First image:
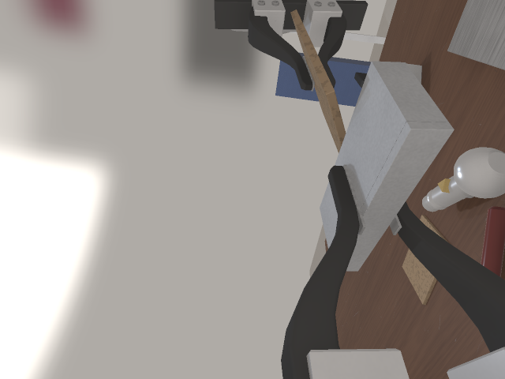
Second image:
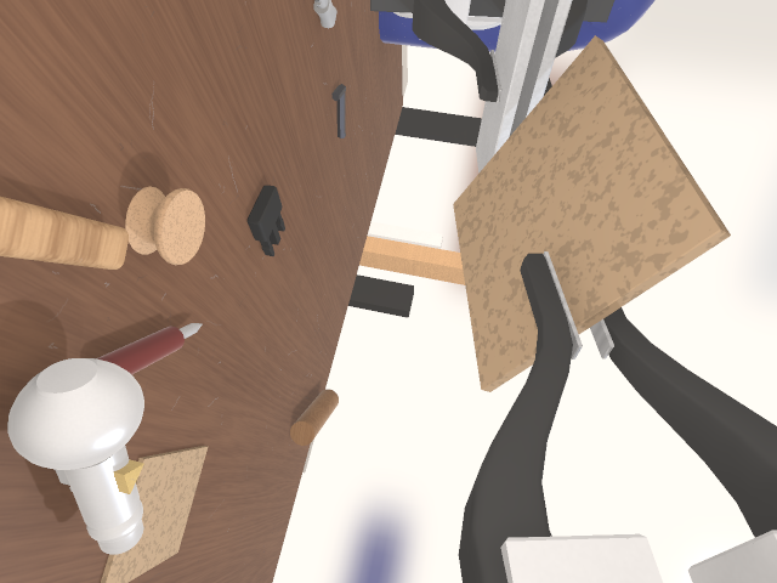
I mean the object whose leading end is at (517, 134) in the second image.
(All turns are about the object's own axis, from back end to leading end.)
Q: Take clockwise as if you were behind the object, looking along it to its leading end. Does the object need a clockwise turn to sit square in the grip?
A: no
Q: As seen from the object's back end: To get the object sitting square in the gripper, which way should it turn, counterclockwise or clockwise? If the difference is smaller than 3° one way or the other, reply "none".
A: counterclockwise
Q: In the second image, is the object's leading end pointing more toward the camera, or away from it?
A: away
